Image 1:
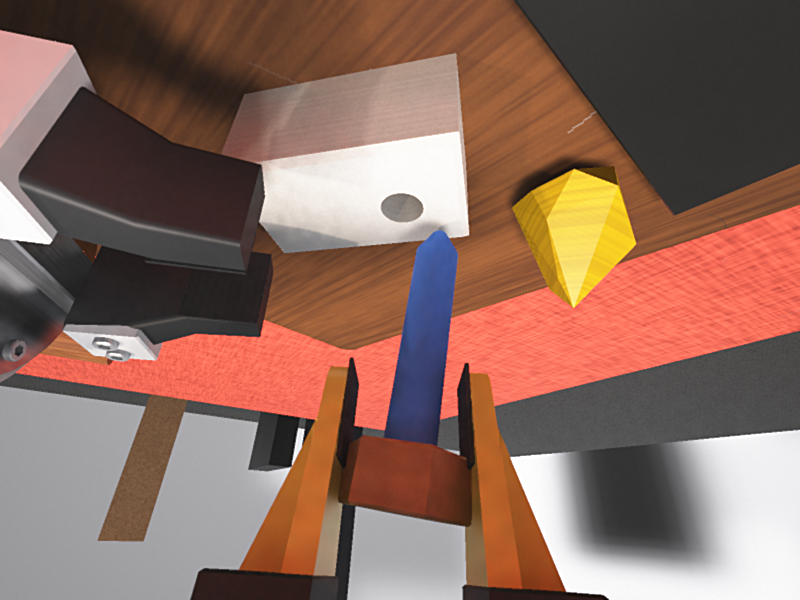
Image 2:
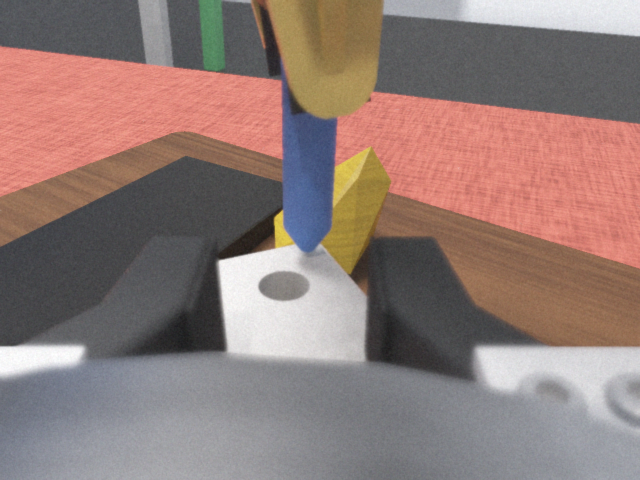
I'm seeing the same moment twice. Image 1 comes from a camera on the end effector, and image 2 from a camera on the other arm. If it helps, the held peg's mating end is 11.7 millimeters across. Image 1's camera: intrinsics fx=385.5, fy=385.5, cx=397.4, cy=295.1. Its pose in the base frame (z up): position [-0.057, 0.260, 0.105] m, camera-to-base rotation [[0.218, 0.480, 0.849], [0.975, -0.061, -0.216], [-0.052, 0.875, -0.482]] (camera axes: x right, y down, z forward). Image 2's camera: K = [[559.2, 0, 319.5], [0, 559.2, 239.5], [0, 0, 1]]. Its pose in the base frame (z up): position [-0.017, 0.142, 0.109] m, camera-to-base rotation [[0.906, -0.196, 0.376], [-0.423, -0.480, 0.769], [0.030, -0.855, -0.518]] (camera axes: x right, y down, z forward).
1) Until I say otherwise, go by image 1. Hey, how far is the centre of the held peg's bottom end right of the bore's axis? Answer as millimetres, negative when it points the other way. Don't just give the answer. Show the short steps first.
Tip at (439, 235), bore at (402, 208)
Gap along the axis ≈ 2.7 mm
Pushed straight in, it lands at (439, 227)
Its miss has a component of 38.3 px right
Scale that way ≈ 3.52 px/mm
Offset = 38.3 / 3.52 = 10.9 mm
So: 10.9

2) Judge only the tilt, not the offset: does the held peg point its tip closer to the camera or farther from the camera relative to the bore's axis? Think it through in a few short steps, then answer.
Tip at (439, 235)
50 mm back along its center line: (415, 407)
If it were straight, that would be at (439, 411)
The difference has a component of 1.4 px closer to the camera
At about 1.01 px/mm, that's 1.4 / 1.01 = 1.4 mm
Its rear end leans asin(1.4 / 50) = 2° that way, so its tip points farther from the camera
So: farther

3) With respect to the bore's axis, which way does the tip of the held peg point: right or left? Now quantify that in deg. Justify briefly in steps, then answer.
Tip at (439, 235)
50 mm back along its center line: (415, 407)
If it were straight, that would be at (439, 411)
The difference has a component of 25.1 px left
At about 4.44 px/mm, that's 25.1 / 4.44 = 5.7 mm
Its rear end leans asin(5.7 / 50) = 7° that way, so its tip points right
So: right, 7°

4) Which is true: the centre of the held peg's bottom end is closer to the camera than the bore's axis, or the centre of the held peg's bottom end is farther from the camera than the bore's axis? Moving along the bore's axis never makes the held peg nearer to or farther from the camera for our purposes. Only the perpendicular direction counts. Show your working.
Image 1: tip at (439, 235), bore at (402, 208)
Image 2: tip at (307, 247), bore at (284, 285)
Let g be the gap along the axis, d the offset away from image 1's camera, and s the offset to the right in image 1
s ≈ 10.9 mm
In image 1 it looks 6.8 mm out along the axis: 0.75 g + 0.66 d - 0.04 s = 6.8
In image 2 it looks 5.7 mm across the axis (right is positive): 0.98 d - 0.19 s = 5.7
Solving: g = 2.7 mm, d = 7.9 mm
So: farther

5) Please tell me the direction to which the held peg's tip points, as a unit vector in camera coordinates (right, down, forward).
[0.17, -0.85, 0.50]

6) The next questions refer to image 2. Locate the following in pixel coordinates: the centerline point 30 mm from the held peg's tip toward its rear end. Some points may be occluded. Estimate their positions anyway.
(309, 138)

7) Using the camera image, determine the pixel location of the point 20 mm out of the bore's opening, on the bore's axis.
(283, 208)

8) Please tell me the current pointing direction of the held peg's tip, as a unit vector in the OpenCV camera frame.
[-0.03, 0.79, 0.61]

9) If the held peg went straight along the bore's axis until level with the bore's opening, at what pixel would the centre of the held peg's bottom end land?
(306, 256)

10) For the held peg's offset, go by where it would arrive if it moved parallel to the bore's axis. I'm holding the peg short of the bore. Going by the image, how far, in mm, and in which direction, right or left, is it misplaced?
5.4 mm, right

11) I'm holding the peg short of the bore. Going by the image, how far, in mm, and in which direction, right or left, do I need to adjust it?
5.4 mm, left

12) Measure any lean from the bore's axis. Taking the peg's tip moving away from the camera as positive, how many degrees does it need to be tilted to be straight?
-7°

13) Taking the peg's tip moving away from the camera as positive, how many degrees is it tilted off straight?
7°
